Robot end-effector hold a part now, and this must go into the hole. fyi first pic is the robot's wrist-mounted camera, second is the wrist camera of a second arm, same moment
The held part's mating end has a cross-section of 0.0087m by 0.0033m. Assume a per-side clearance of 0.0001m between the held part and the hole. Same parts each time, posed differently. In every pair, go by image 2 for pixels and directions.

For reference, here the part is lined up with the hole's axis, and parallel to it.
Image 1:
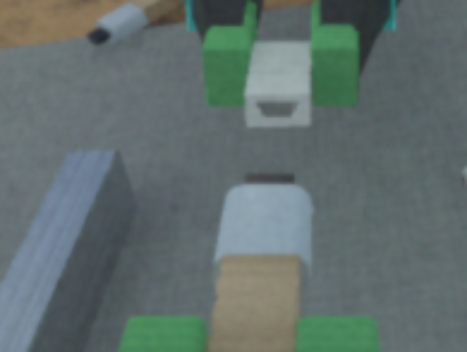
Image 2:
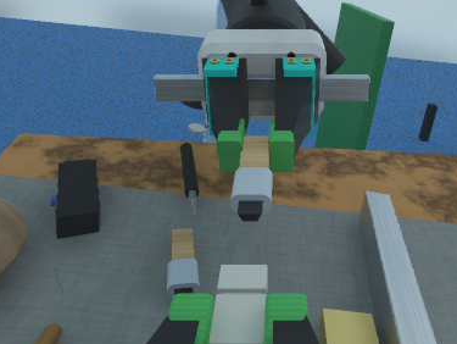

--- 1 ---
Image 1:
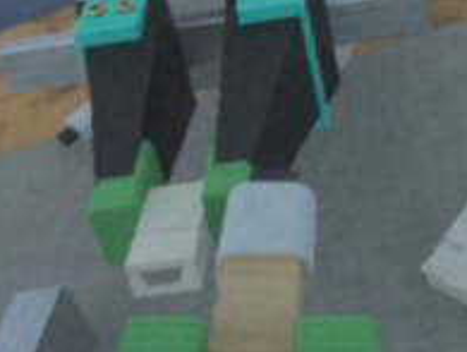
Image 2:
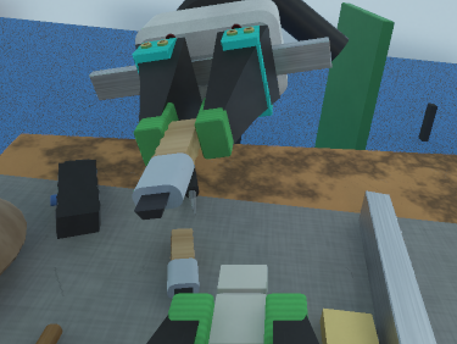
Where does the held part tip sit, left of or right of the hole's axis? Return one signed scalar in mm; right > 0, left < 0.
-30.0
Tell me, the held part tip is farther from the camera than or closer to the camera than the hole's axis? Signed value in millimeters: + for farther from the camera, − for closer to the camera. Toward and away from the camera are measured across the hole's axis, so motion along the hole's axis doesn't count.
-13.6
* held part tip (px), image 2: (150, 214)

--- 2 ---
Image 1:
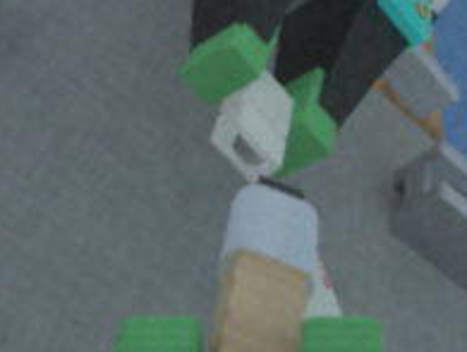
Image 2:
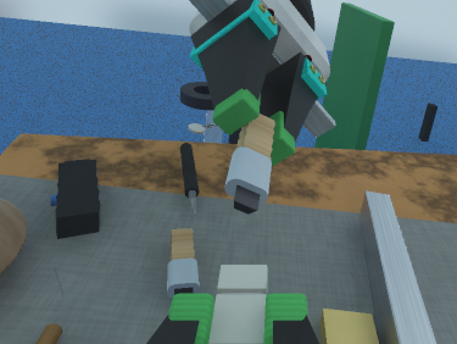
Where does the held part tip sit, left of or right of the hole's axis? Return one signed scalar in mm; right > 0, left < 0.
-2.4
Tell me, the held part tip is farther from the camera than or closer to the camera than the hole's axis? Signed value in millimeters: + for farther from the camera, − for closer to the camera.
-10.1
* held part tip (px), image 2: (243, 208)

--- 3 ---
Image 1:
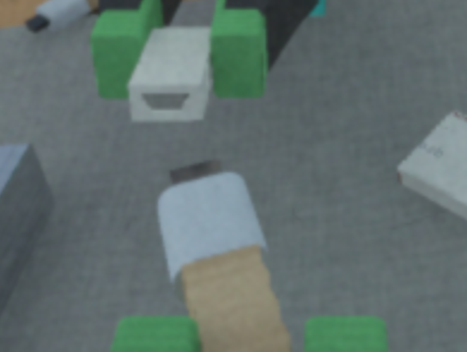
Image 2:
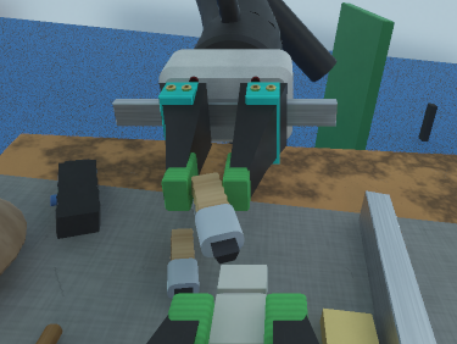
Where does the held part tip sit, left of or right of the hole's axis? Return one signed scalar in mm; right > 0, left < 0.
-5.9
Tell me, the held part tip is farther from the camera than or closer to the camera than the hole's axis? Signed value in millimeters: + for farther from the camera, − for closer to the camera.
7.4
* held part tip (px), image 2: (227, 258)

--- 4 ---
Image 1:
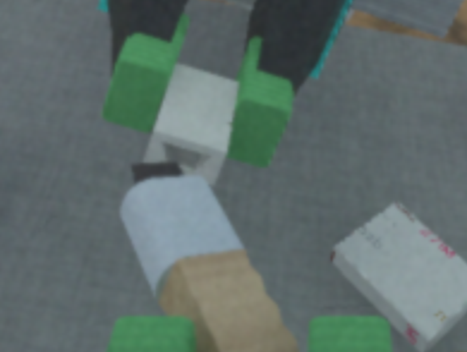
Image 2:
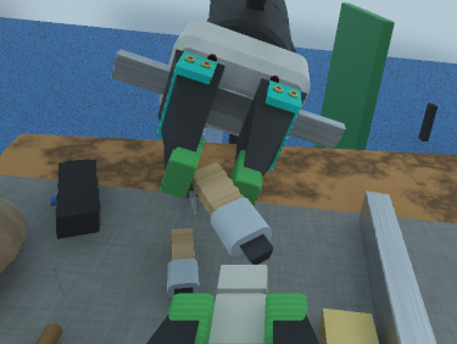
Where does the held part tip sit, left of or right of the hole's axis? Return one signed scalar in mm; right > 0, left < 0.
5.0
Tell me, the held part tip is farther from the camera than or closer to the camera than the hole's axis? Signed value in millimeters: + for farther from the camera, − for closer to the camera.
-0.4
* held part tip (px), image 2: (262, 258)
